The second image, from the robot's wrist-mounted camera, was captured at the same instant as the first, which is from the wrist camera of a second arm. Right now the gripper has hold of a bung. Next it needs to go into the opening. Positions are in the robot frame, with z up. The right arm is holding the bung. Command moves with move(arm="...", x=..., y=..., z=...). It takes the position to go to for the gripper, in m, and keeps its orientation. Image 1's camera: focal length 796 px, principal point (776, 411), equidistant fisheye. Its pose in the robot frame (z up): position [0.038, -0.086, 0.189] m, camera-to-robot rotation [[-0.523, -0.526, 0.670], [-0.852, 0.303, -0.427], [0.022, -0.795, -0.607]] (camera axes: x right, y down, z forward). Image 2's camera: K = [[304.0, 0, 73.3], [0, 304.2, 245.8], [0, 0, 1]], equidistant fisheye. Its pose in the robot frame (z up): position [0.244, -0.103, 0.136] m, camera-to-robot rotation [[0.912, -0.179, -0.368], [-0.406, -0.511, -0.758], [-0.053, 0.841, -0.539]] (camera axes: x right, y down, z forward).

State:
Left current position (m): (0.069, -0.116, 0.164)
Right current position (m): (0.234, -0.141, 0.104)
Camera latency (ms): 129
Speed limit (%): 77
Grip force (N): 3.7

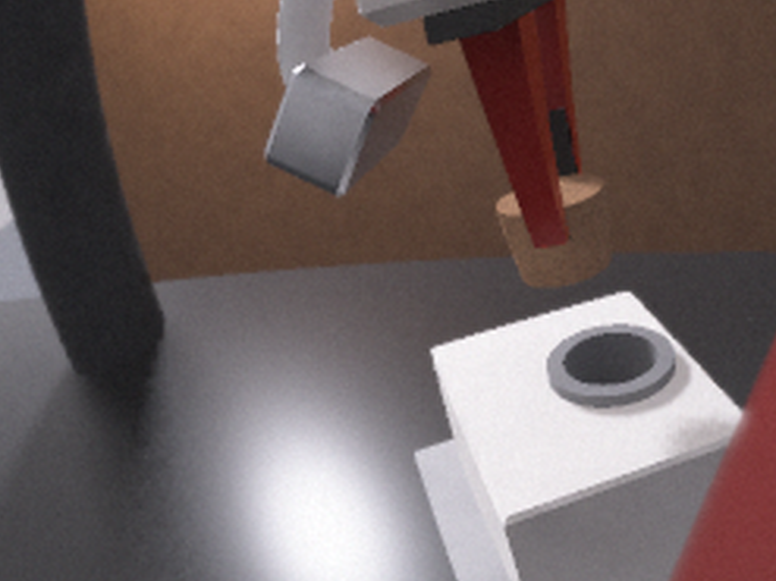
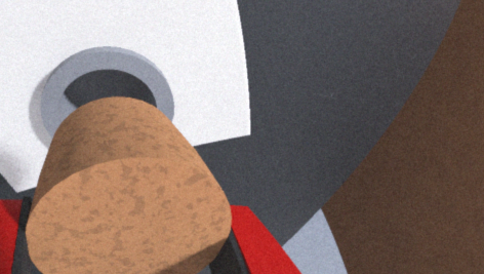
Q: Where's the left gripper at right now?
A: (0.069, -0.116, 0.164)
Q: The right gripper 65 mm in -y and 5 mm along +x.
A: move(arm="right", x=0.239, y=-0.206, z=0.104)
